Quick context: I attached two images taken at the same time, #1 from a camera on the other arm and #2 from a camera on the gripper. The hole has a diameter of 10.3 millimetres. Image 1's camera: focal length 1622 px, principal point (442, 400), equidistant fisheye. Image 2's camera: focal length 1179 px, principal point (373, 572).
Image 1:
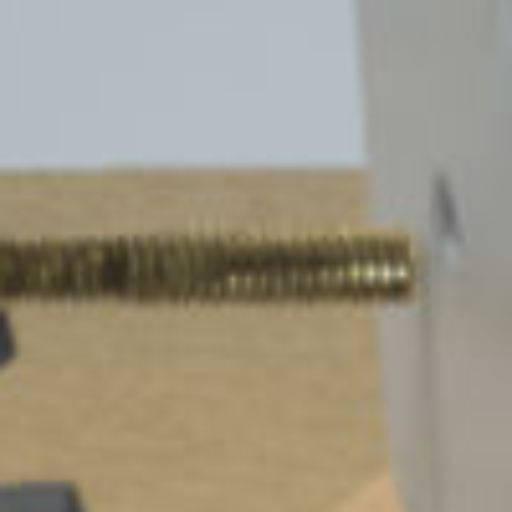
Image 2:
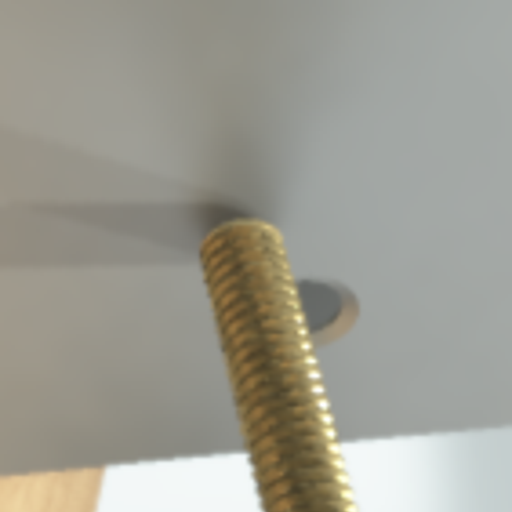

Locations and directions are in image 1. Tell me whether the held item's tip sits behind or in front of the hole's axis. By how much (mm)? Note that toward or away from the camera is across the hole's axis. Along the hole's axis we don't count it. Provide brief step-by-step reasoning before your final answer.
Image 1: tip at (409, 266), hole at (444, 230)
Image 2: tip at (240, 246), hole at (303, 314)
Let g be the gap along the axis, d the offset away from image 1's camera, and s the offset downward in image 1
s ≈ 3.8 mm
In image 1 it looks 4.7 mm out along the axis: 0.98 g + 0.18 d = 4.7
In image 2 it looks -8.4 mm out along the axis: 0.77 g - 0.64 d + 0.09 s = -8.4
Solving: g = 1.9 mm, d = 15.9 mm
So: behind, 15.9 mm
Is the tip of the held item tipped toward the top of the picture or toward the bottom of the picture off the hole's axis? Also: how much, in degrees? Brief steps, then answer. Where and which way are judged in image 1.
Tip at (409, 266)
30 mm back along its center line: (164, 268)
If it were straight, that would be at (164, 293)
The difference has a component of 25.0 px toward the top of the picture
At about 8.37 px/mm, that's 25.0 / 8.37 = 3.0 mm
Its back end leans asin(3.0 / 30) = 6° that way, so its tip points toward the bottom of the picture
So: down, 6 degrees
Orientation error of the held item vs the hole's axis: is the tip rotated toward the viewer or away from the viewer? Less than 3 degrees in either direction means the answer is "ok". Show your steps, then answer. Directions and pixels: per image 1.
If it were straight, the held item would be seen about 81° from end-on
It's seen about 75° from end-on
Its back end leans 81 - 75 = 6° toward the viewer, so its tip points away from the viewer
So: away
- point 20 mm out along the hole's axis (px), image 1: (268, 248)
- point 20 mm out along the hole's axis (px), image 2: (321, 445)
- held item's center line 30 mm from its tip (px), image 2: (299, 473)
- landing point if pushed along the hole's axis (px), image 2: (238, 234)
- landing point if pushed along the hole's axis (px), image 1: (424, 264)
